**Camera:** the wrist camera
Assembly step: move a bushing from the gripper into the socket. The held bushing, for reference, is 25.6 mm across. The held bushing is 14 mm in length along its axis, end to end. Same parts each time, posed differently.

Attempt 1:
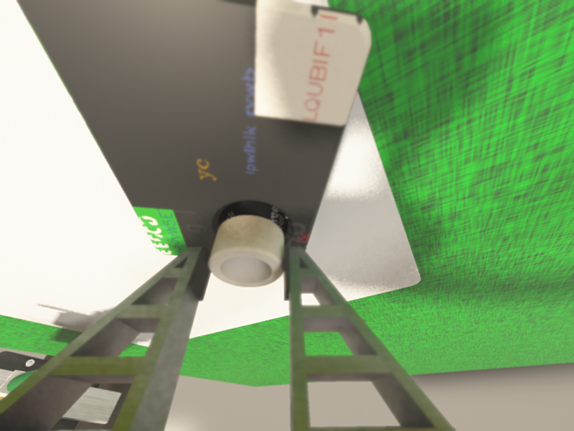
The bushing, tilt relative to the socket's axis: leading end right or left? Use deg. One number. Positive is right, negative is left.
0
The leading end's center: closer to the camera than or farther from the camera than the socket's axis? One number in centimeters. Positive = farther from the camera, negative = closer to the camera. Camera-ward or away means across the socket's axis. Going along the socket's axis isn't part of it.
0.08
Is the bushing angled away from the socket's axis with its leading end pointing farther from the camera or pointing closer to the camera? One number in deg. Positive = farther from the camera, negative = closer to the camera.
0
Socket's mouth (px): [253, 230]
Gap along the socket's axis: 0.36 cm

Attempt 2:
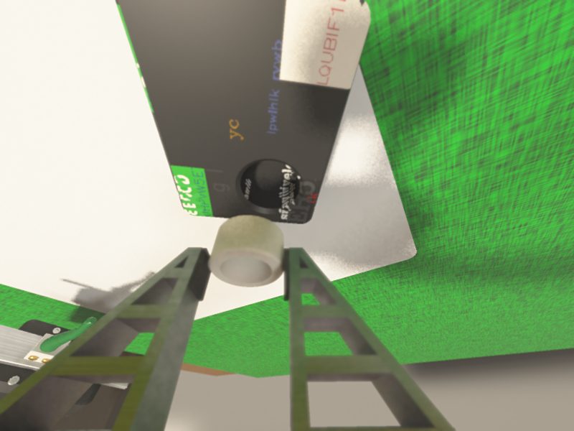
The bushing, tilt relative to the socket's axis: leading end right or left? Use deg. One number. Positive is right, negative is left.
0
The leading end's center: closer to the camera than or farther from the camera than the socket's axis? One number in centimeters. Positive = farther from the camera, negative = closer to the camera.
0.47
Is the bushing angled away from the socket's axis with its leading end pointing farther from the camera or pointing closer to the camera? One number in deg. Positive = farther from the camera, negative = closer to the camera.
0
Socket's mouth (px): [270, 189]
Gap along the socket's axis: 2.60 cm

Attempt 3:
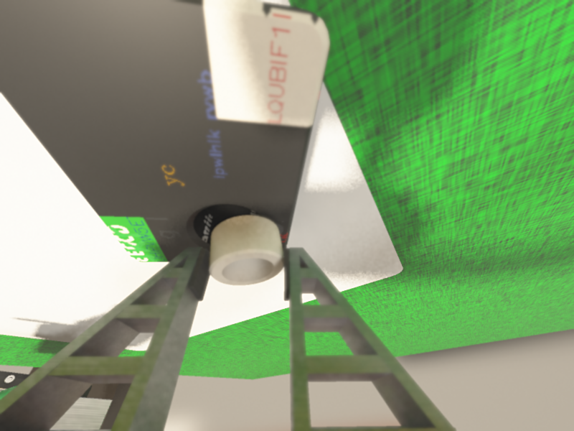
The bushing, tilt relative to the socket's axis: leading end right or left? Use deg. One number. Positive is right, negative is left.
-7
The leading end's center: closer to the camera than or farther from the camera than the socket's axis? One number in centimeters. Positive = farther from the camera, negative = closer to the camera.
-0.15
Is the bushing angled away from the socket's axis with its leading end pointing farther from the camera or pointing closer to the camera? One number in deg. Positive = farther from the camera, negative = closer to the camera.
-2
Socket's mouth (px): [230, 233]
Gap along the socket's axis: 0.24 cm

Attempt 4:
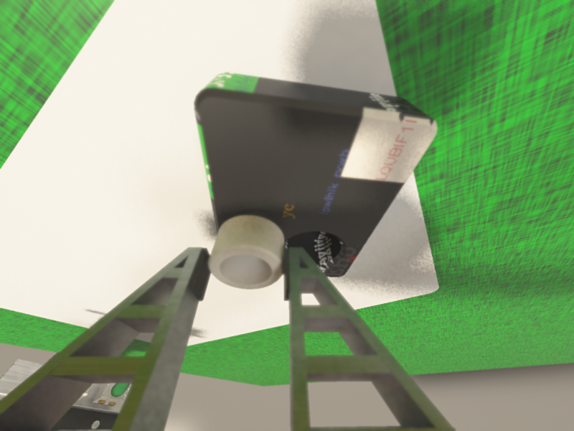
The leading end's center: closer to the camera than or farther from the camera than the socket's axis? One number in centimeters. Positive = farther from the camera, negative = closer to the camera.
-1.86
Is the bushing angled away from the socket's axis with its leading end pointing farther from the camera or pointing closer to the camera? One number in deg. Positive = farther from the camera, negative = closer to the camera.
4
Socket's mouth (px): [312, 253]
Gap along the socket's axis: 0.65 cm

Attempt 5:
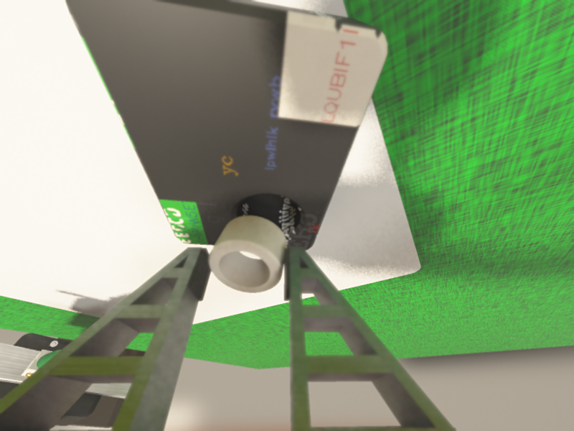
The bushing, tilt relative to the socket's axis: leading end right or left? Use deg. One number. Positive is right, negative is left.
9
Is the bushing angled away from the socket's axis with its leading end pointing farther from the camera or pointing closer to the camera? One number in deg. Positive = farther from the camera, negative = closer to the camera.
13
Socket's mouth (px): [268, 221]
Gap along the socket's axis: 1.13 cm
